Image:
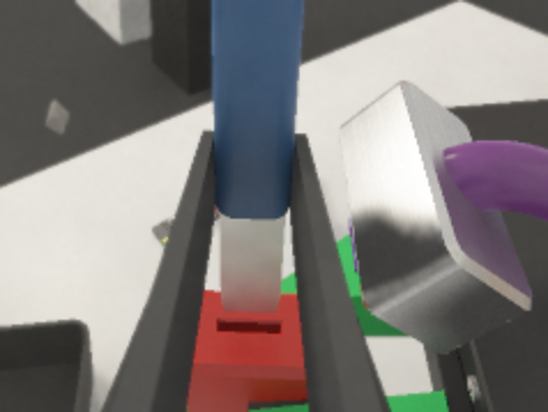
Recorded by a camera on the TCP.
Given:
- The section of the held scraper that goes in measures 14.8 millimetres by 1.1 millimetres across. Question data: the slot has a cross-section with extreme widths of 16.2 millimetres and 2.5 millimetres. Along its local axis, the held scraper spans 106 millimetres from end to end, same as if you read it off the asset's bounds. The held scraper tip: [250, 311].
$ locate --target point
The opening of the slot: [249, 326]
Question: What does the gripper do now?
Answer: It's lined up and straight, so push it straight in.

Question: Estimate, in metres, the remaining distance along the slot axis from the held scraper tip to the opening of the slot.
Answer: 0.0065 m

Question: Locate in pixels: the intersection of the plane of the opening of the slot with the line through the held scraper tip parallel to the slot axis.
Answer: [249, 326]

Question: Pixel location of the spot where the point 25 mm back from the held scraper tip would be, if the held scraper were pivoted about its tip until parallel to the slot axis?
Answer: [251, 248]

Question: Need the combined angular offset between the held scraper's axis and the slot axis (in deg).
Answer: 0
